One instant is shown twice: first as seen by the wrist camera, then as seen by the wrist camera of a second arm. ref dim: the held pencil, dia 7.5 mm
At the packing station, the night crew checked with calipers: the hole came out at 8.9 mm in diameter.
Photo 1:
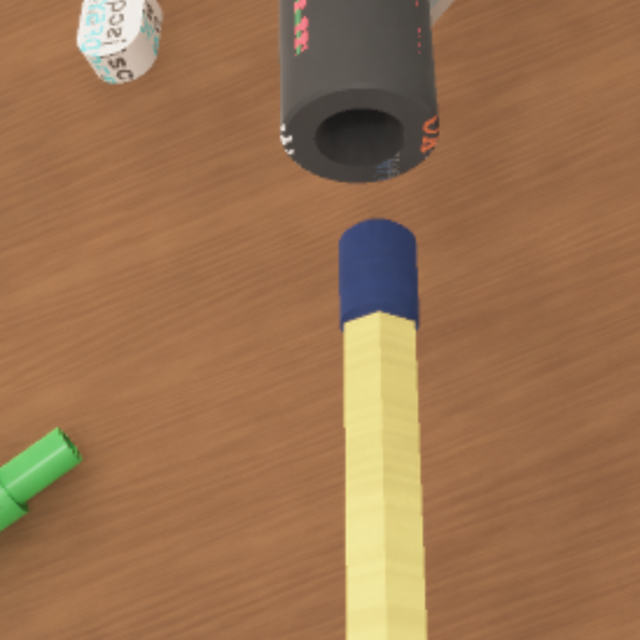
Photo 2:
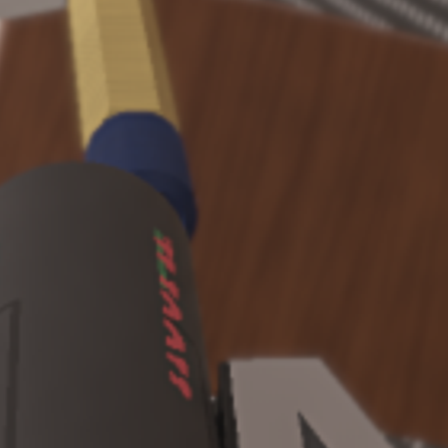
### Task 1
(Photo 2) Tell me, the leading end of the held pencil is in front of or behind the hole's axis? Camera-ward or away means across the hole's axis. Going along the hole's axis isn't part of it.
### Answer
behind
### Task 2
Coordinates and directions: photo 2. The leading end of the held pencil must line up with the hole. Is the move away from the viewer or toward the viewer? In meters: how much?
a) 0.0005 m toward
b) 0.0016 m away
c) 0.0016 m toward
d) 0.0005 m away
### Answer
c
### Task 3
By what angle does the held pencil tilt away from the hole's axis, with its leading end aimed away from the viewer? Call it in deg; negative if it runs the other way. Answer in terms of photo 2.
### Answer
2
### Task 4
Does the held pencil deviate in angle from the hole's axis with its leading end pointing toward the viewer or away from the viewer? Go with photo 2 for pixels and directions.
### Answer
away
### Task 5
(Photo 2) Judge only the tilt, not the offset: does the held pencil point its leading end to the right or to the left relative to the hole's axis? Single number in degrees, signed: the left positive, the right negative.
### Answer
-2
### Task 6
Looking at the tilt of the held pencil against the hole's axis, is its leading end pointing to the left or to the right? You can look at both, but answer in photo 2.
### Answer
right
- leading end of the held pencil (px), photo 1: [377, 235]
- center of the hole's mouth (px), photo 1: [360, 138]
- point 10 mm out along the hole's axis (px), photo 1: [364, 224]
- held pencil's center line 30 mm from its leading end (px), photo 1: [384, 516]
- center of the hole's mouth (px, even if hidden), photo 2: [74, 266]
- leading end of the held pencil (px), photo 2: [146, 225]
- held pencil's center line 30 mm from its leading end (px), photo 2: [117, 46]
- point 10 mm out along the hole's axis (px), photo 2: [73, 194]
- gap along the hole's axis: 0.0079 m
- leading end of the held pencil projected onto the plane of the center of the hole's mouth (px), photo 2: [152, 284]
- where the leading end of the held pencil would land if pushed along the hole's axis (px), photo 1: [374, 169]
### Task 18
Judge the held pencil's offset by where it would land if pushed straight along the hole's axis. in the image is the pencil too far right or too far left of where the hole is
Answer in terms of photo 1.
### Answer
too far right
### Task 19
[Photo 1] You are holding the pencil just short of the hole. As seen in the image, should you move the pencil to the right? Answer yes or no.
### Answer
No
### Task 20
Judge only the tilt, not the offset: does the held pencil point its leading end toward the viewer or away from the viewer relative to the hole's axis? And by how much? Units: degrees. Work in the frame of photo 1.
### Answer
away, 2 degrees
